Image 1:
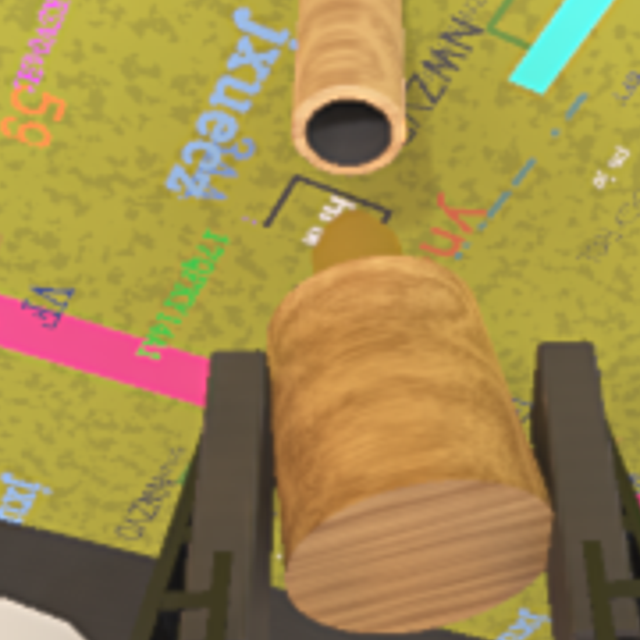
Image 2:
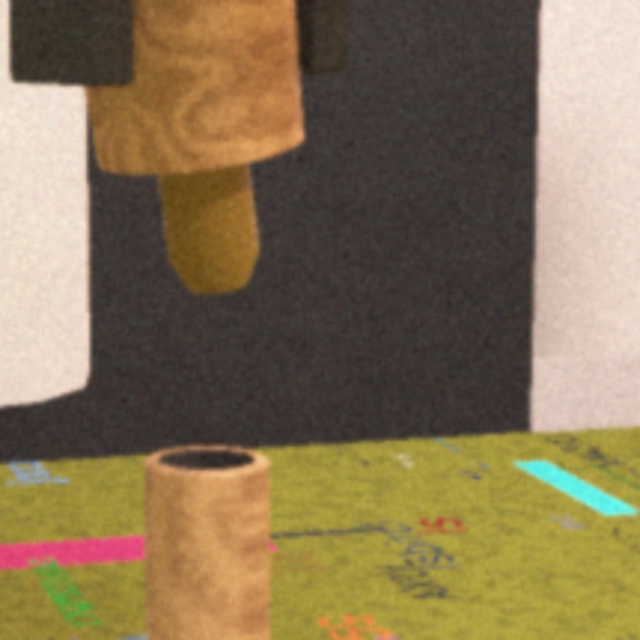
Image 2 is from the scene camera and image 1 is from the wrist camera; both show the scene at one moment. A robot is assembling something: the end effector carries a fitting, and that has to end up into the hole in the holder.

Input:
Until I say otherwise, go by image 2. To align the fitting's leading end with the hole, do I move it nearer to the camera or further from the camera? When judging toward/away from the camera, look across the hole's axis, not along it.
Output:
further
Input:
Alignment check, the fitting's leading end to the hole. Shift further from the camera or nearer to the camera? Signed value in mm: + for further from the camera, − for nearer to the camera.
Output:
2.5
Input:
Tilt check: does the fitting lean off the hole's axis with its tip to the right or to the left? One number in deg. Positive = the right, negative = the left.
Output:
7
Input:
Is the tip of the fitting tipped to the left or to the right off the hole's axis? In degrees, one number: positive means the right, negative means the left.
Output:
7
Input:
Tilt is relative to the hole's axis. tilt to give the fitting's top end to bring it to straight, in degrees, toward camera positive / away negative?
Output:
-6°
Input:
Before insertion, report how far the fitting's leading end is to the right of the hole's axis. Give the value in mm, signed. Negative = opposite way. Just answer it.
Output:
1.6
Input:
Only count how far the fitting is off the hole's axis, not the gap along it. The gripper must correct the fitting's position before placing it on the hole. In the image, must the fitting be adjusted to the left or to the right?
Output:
To the left
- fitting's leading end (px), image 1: [351, 231]
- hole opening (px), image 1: [348, 133]
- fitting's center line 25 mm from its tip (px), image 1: [382, 375]
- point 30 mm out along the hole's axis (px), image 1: [347, 280]
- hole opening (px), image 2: [207, 459]
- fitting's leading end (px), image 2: [218, 286]
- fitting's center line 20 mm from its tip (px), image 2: [198, 136]
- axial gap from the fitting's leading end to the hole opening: 23.8 mm
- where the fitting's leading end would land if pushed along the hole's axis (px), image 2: [218, 463]
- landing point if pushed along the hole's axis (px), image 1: [352, 117]
